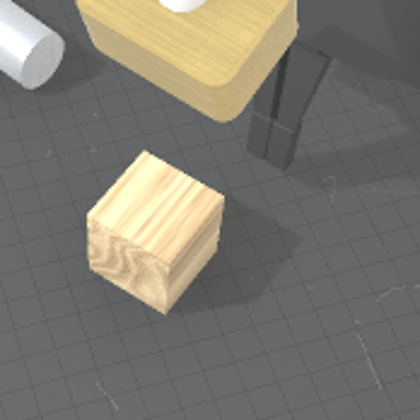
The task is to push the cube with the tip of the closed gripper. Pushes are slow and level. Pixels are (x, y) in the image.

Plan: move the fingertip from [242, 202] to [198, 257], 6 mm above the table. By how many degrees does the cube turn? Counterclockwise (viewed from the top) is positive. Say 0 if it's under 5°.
-17
